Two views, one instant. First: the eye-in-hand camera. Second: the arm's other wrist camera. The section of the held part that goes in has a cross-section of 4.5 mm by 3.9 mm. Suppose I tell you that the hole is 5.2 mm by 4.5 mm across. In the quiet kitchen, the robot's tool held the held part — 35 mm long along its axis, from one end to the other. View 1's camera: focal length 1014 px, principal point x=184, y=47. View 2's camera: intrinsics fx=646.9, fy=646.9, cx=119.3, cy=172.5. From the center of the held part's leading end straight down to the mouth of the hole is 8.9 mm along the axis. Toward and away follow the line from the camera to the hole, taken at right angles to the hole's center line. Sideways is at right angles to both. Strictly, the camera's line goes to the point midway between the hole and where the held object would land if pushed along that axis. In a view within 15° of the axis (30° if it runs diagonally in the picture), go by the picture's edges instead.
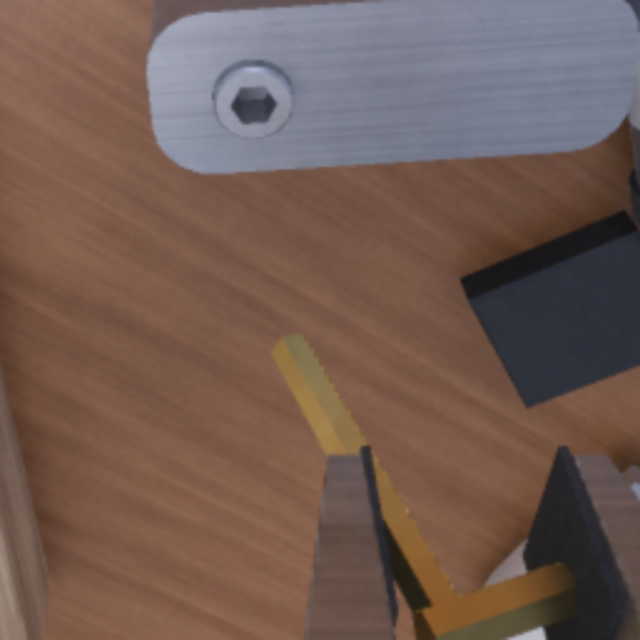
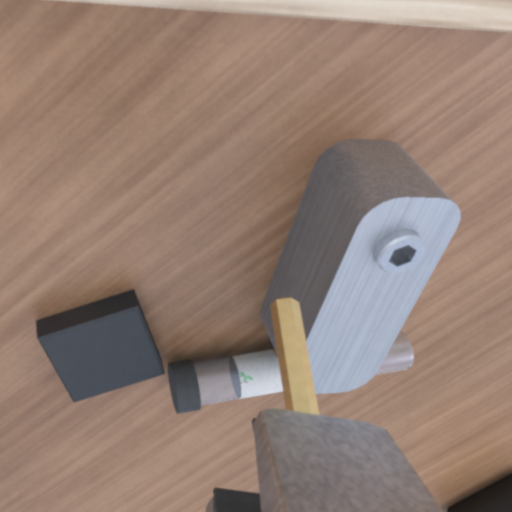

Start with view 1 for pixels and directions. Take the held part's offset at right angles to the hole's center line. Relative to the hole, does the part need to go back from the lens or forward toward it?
Forward toward the lens, 25.6 mm.

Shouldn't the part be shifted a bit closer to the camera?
Yes

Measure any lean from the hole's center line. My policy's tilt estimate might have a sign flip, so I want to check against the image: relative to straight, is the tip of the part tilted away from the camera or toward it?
The tip is tilted toward the camera.

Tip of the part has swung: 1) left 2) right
1

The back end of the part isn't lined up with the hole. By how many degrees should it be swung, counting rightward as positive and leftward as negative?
-18.5°

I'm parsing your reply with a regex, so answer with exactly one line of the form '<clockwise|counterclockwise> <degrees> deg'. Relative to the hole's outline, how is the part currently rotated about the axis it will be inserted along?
clockwise 4.7 deg

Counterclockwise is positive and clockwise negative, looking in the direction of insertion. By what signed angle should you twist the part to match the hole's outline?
+4.7°
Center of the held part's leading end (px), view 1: x=289, y=346
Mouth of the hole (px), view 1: x=253, y=105
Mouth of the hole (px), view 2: x=402, y=255
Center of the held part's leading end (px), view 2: x=284, y=302
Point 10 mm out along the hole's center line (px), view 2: x=433, y=296
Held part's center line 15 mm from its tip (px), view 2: x=299, y=396
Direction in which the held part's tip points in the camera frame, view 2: [0.00, -0.80, 0.61]
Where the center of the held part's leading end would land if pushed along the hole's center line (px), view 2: x=265, y=264
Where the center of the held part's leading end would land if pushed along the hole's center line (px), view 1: x=283, y=294
